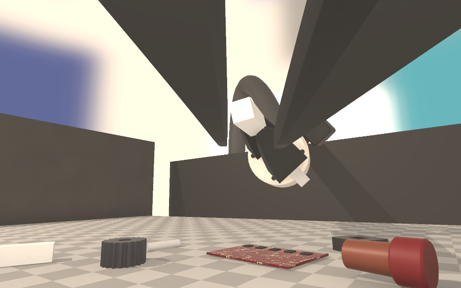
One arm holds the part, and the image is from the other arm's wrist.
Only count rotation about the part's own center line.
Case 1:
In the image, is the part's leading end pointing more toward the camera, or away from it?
toward

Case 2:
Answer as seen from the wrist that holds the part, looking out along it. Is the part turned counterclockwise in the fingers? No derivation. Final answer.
yes
